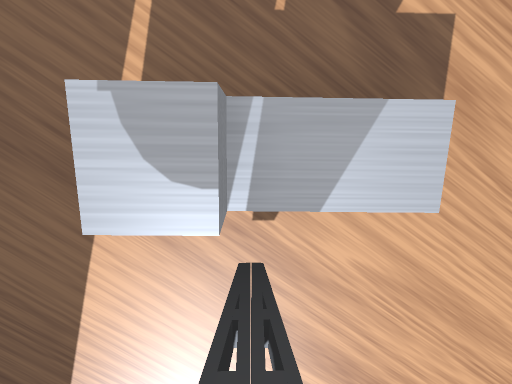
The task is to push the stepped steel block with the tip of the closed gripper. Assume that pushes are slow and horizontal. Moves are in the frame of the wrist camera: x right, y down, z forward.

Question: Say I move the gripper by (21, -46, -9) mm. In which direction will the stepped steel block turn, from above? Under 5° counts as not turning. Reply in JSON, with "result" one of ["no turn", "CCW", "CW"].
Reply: {"result": "CCW"}

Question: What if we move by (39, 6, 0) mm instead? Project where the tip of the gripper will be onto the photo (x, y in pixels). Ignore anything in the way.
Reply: (364, 289)

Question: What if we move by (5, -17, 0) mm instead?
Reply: (265, 222)

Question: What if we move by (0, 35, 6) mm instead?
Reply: (251, 364)

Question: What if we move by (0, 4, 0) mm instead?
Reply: (250, 284)
